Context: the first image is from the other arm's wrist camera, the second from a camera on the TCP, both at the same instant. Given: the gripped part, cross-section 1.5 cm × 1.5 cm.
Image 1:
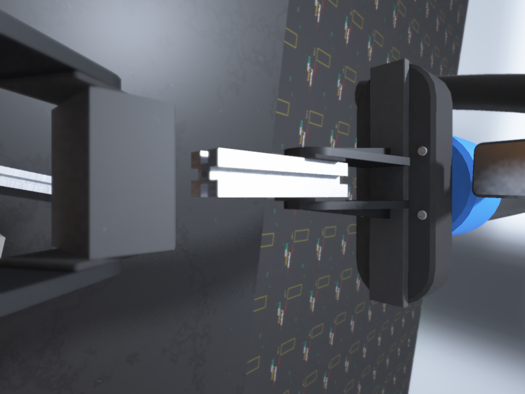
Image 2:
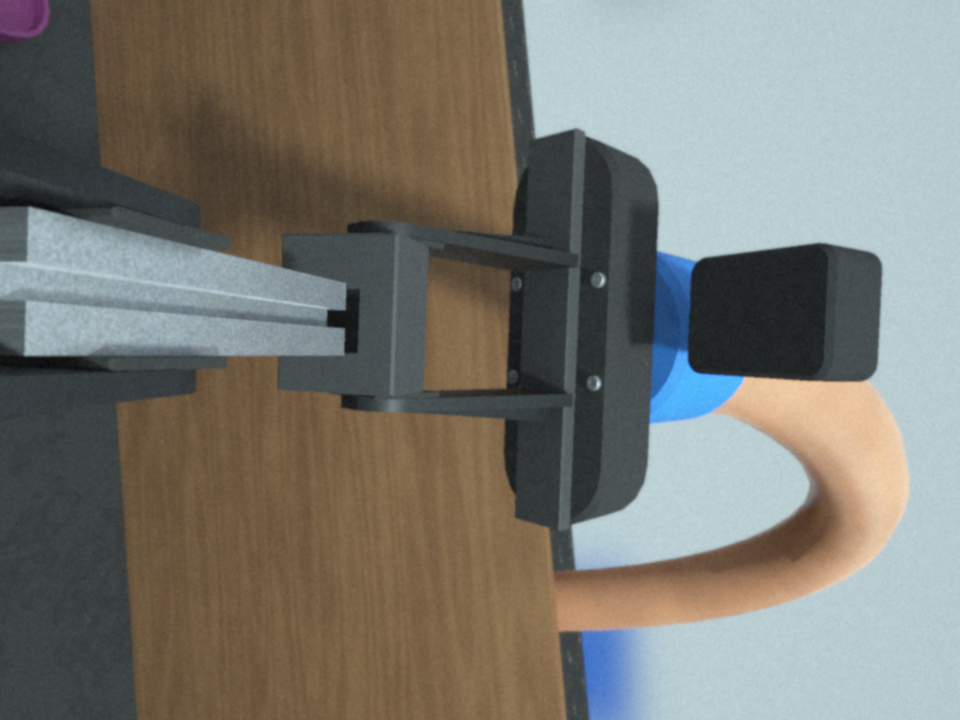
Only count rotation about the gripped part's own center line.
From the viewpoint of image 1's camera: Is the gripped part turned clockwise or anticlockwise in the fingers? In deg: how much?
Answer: 0°
